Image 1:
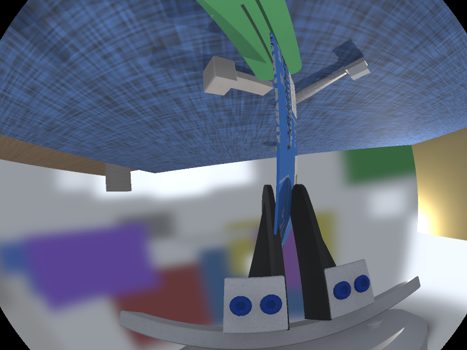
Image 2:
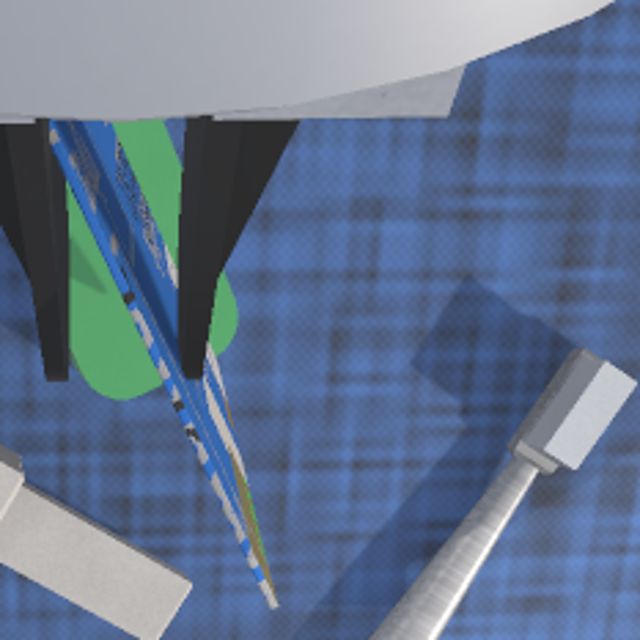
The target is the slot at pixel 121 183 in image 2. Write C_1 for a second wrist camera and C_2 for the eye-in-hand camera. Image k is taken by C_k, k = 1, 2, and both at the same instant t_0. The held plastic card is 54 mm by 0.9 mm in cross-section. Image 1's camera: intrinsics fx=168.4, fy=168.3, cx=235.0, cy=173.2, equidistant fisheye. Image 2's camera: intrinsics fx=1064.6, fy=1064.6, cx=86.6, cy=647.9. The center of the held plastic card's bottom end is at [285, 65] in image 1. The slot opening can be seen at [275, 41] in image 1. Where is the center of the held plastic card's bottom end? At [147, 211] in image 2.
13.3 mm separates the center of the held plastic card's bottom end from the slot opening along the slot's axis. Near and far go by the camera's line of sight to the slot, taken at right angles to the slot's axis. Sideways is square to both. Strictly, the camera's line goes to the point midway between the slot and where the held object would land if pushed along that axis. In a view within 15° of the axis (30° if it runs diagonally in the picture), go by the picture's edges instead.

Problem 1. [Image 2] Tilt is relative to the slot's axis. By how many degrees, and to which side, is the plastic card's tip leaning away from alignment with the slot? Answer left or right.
7 degrees, right

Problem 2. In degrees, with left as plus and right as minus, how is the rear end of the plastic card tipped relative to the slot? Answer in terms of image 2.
+7°

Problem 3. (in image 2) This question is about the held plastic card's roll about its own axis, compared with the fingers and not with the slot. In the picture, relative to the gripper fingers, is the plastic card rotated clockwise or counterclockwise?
It's rotated counterclockwise.

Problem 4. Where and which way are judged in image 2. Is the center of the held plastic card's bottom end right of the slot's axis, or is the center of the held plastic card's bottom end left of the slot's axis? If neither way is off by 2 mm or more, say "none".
right

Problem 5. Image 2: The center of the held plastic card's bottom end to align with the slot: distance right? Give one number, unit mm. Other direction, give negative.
-2.8

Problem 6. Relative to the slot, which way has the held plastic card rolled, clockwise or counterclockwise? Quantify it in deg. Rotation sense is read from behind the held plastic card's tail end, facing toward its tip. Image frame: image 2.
counterclockwise, 1 degree

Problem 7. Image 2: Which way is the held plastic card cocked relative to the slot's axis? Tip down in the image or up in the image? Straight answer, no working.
up

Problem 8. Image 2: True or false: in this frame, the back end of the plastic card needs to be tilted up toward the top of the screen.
True

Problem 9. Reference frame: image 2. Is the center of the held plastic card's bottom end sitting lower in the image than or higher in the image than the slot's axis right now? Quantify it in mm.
lower, 5.0 mm

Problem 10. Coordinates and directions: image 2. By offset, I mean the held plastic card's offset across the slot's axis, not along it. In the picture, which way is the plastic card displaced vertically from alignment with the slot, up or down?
Down
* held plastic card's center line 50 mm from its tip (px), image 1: [290, 168]
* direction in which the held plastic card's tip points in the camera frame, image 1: [-0.01, -0.99, -0.11]
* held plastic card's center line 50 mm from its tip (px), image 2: [155, 285]
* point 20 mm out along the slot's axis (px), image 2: [136, 173]
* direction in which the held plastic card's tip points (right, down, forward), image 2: [0.03, -0.53, 0.85]
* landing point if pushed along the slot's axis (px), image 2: [136, 215]
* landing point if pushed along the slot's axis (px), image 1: [279, 47]

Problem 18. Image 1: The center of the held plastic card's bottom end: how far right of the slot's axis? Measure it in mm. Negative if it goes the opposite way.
0.2

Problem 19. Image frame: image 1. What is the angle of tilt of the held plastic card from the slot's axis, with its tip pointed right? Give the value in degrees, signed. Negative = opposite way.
11

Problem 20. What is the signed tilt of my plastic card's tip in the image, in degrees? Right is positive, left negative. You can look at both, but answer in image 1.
11°
